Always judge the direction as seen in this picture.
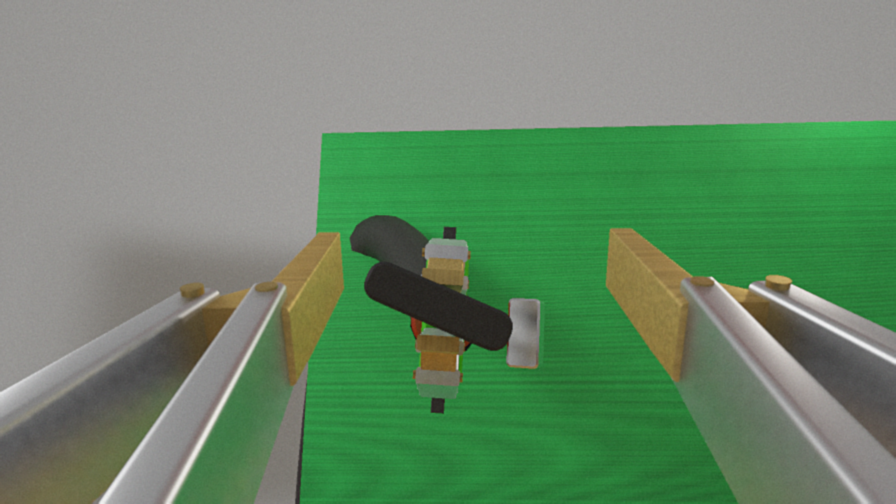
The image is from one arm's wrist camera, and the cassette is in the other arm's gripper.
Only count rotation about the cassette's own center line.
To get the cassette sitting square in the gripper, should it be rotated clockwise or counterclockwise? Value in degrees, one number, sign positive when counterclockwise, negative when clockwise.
19.4
